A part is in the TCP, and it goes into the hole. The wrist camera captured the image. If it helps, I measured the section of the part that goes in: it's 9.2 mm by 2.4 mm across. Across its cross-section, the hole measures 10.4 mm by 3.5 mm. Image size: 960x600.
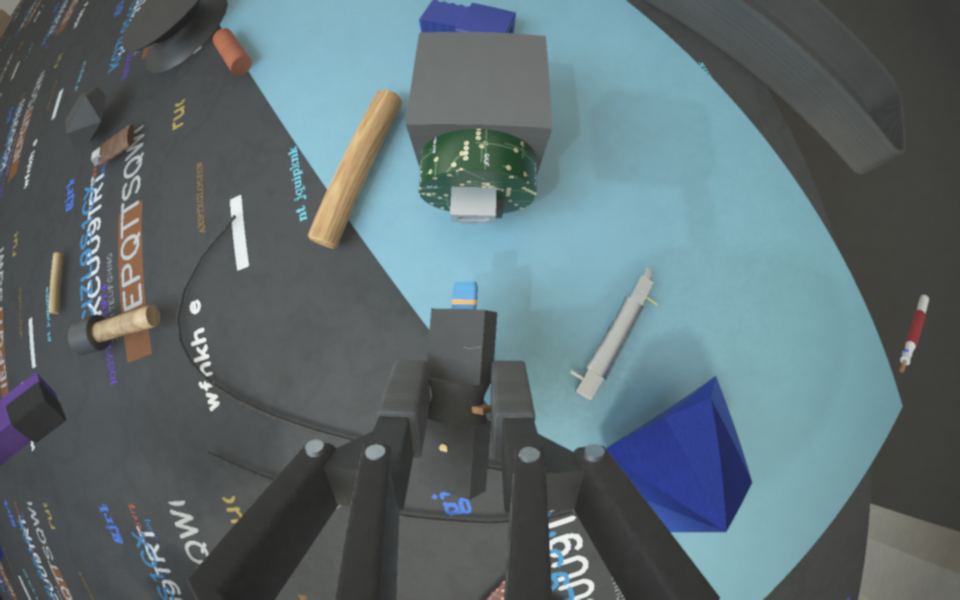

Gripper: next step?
Tilt the part's back end 2° right, pivoting on its tip. Twist it 31° clockwise, as seen from its back end. Shift the part 2 mm right and 2 mm away from the camera. Then slide it straight in.
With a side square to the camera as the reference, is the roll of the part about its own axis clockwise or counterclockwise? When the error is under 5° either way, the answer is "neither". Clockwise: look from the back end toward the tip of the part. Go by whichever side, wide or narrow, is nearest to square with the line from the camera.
Counterclockwise
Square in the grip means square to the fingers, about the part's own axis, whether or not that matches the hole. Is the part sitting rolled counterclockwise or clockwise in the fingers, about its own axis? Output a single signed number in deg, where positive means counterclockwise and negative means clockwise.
32
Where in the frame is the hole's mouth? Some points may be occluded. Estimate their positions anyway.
(473, 219)
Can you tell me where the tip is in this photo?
(465, 281)
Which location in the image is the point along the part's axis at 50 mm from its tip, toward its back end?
(455, 433)
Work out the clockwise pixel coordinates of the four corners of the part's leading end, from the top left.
(454, 281), (474, 281), (477, 282), (457, 282)
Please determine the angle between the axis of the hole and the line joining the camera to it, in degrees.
71°
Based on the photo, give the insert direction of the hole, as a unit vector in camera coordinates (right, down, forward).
[0.03, -0.99, 0.12]
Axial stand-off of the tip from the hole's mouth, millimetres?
22 mm
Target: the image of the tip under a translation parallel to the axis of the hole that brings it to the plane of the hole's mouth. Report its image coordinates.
(468, 216)
